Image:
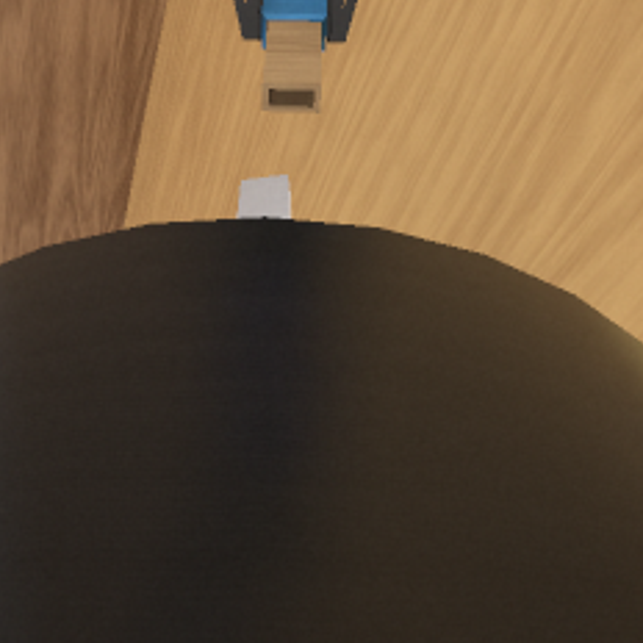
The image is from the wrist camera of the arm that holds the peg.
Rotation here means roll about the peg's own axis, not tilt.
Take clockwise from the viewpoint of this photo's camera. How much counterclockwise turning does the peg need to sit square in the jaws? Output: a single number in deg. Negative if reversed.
-9
